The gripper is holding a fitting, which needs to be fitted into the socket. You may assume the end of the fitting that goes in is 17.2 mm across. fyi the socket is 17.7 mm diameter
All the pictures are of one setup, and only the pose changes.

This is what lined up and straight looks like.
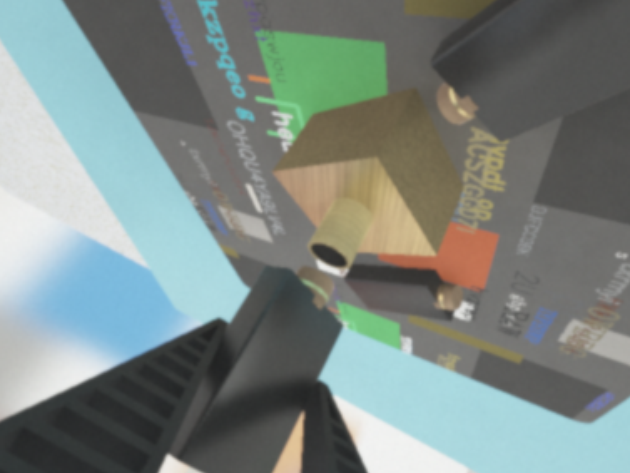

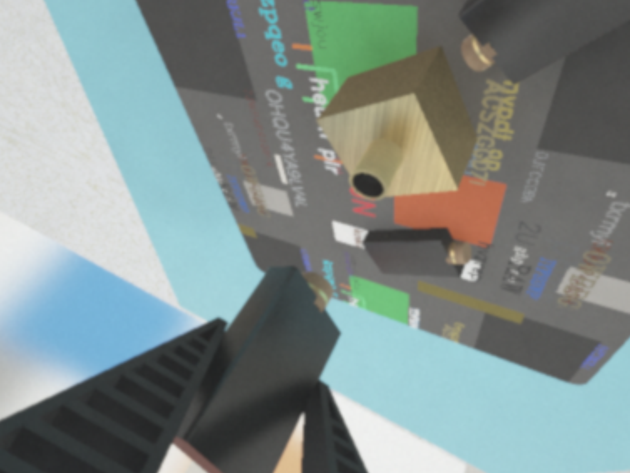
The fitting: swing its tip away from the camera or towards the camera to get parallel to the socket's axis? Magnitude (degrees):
7.6° towards
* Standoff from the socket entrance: 62 mm

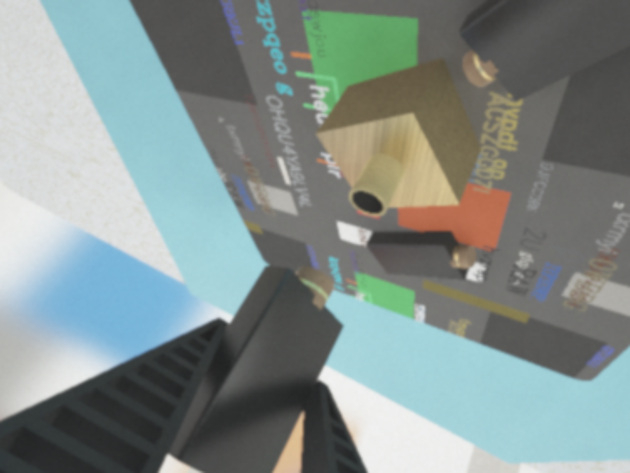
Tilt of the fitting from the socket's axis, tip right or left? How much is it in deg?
0.0°
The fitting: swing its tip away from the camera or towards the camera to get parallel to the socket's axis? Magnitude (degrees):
0.0°
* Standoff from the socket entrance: 55 mm
